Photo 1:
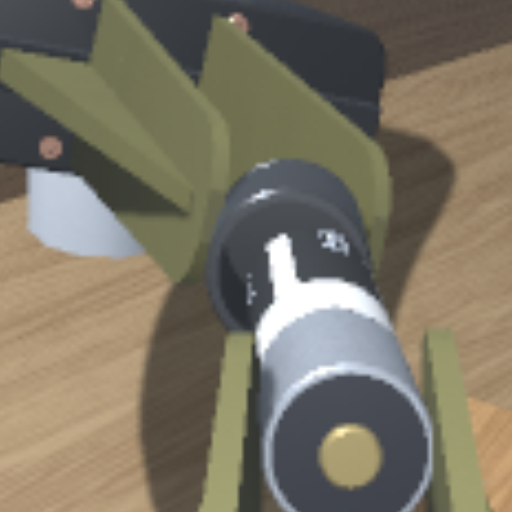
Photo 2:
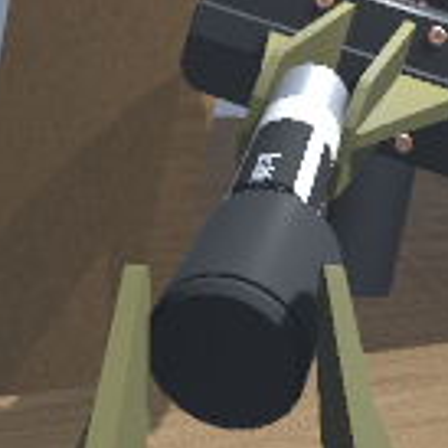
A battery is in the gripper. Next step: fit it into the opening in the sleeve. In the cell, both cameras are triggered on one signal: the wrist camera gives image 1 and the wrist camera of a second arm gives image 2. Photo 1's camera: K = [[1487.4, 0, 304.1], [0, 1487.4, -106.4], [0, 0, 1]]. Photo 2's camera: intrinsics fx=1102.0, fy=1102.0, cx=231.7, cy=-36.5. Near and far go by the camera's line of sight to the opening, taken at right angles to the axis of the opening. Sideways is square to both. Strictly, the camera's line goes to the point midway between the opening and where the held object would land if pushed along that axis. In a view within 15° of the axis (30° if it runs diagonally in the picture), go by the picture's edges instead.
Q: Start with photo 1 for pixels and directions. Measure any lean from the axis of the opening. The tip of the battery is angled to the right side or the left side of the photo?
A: It is angled to the left side.
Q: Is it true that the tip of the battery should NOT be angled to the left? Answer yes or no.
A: yes
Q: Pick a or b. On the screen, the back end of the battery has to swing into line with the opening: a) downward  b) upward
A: b
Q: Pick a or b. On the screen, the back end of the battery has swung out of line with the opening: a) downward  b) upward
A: a
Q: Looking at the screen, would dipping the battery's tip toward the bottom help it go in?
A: Yes
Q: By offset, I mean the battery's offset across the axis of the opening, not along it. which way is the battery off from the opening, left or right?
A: right
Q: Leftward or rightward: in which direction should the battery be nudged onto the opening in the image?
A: Leftward
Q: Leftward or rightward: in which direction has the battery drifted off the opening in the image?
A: Rightward
